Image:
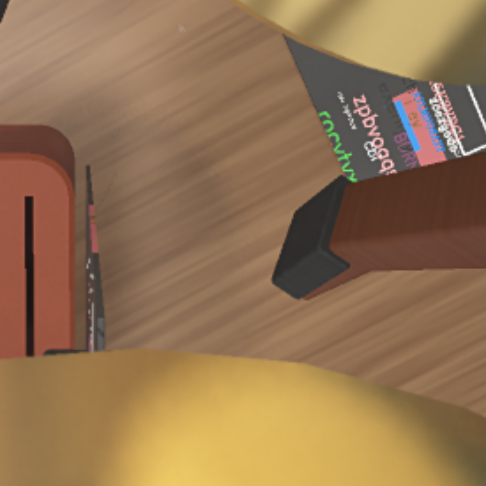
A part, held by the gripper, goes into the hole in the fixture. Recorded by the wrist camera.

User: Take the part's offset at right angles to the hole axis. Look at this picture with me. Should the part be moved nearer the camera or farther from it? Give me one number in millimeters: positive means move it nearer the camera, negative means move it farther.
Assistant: -13.2 mm

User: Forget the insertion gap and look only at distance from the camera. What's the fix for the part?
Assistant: Move it away from the camera.

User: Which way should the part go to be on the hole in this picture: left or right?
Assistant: left

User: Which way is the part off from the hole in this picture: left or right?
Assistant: right
